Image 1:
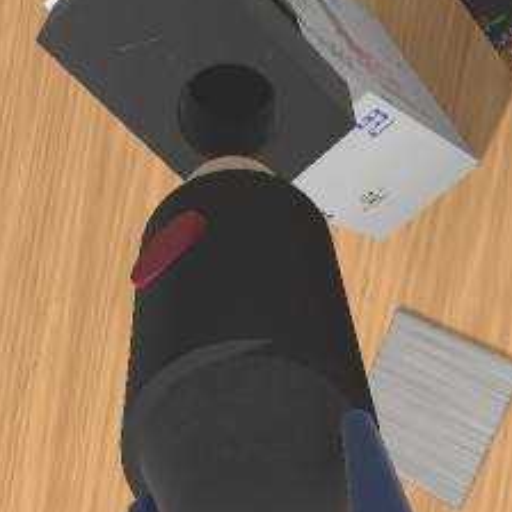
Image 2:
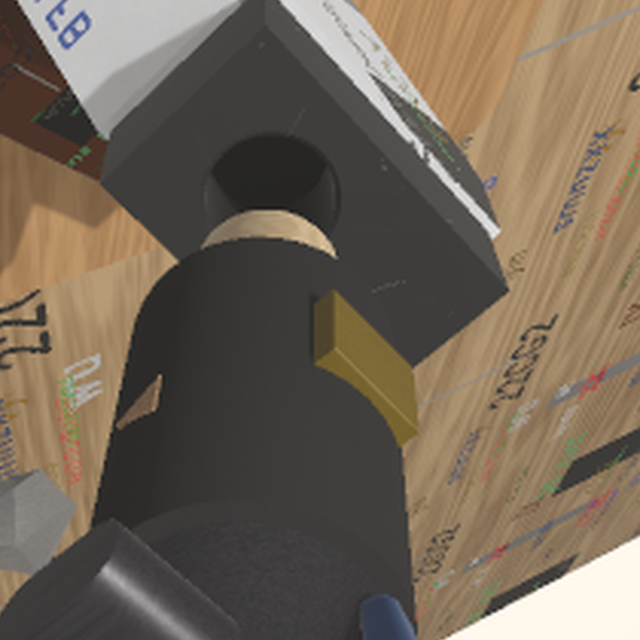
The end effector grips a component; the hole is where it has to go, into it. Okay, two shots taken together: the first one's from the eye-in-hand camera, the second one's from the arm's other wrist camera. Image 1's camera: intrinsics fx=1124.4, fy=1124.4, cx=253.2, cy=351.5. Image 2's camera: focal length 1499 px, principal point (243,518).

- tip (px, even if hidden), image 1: (232,204)
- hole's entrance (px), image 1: (229,113)
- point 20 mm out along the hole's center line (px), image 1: (227,159)
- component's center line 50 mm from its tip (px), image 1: (245,377)
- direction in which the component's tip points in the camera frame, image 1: [-0.05, -0.51, 0.86]
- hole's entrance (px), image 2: (270,201)
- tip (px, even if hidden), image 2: (267,274)
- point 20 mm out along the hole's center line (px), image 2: (273,262)
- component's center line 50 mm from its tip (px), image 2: (250,534)
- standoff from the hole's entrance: 30 mm
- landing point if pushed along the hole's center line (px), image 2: (263,178)
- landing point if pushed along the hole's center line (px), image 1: (235,129)

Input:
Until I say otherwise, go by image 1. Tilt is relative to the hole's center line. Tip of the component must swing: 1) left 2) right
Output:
2

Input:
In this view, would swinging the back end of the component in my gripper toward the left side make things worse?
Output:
No

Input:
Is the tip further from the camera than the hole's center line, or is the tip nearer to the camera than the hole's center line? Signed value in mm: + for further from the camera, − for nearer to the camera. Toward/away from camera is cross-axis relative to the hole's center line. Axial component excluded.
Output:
+3

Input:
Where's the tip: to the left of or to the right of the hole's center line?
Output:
right

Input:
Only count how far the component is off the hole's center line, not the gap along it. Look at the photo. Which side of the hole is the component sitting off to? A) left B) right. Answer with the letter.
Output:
B

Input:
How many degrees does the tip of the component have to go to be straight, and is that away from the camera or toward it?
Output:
2°, toward the camera
